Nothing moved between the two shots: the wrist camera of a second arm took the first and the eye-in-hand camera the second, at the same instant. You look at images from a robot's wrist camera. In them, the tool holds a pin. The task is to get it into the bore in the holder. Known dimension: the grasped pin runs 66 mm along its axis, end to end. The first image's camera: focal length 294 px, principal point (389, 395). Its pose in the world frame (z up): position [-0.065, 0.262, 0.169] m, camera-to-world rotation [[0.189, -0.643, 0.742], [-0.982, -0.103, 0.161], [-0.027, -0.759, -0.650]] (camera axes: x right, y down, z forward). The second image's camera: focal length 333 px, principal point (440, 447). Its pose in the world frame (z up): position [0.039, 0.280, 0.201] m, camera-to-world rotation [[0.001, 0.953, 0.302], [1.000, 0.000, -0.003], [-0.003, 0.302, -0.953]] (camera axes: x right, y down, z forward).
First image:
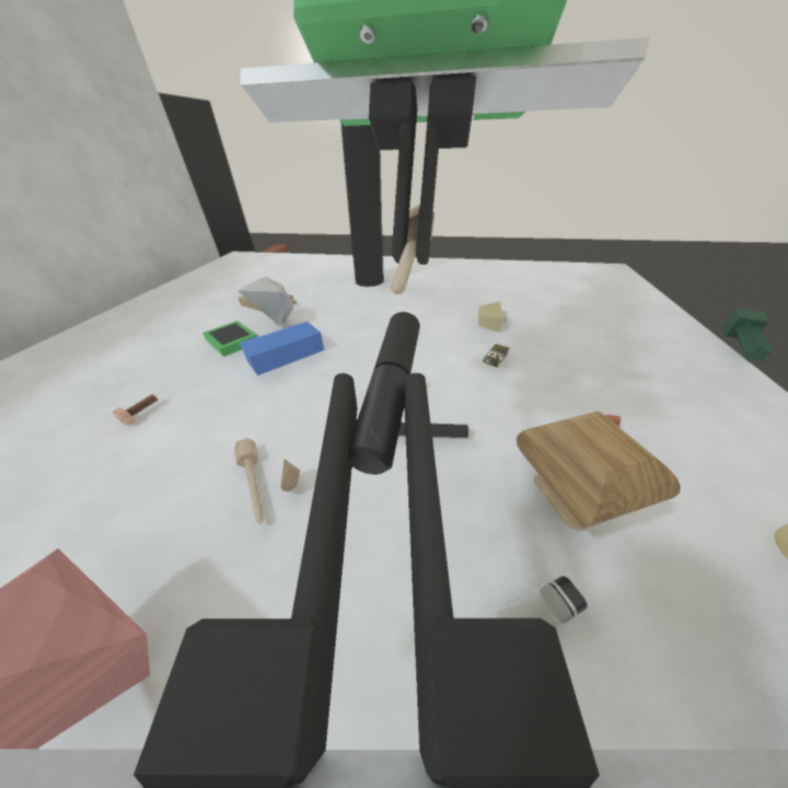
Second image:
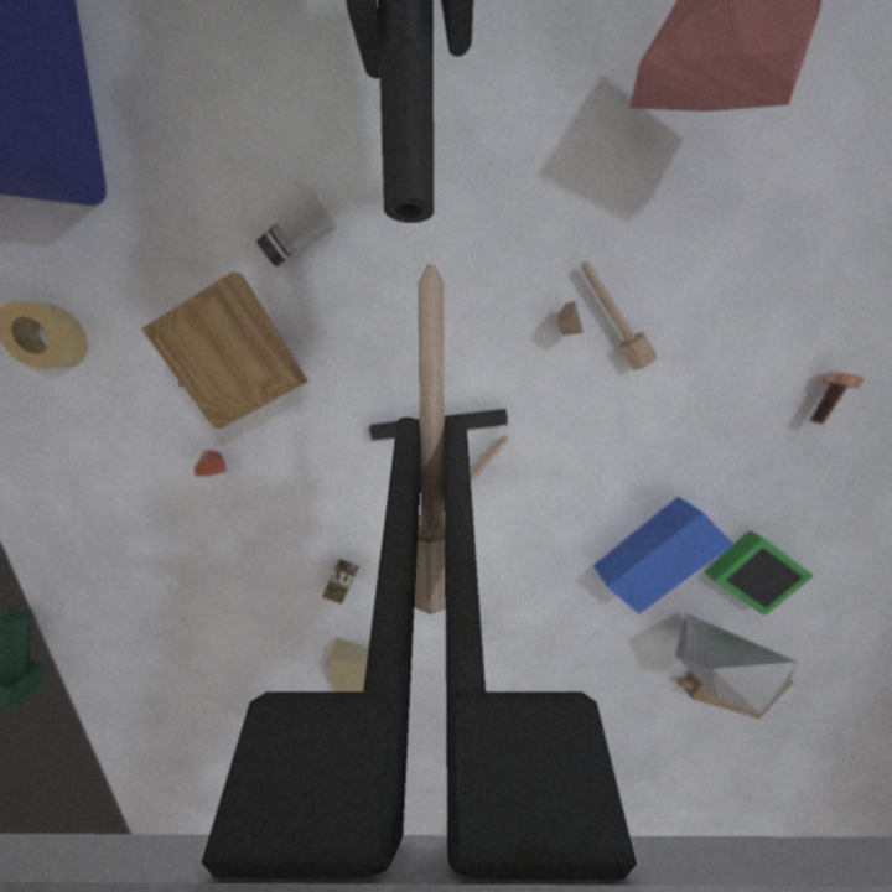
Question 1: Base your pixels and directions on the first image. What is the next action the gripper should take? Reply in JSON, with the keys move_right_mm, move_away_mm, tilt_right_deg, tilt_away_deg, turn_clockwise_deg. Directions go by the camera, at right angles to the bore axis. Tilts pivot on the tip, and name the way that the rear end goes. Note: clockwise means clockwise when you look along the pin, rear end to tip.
{"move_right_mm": 5.4, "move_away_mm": 3.2, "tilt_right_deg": 0, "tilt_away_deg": 0, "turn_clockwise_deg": 0}
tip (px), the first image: (396, 292)
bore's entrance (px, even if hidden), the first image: (404, 325)
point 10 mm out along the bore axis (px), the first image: (409, 307)
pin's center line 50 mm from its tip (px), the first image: (416, 233)
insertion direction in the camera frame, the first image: [-0.18, 0.73, -0.66]
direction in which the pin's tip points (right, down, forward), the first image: [-0.18, 0.73, -0.66]
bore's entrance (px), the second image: (409, 211)
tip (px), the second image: (431, 266)
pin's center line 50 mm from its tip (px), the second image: (432, 524)
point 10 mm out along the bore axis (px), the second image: (409, 268)
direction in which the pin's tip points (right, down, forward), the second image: [0.00, -0.98, -0.18]
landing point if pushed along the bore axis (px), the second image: (430, 197)
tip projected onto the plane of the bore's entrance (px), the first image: (389, 311)
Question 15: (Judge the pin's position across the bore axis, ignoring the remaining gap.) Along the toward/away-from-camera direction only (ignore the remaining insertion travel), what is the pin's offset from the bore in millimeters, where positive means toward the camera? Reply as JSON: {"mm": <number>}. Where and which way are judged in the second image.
{"mm": 4.8}
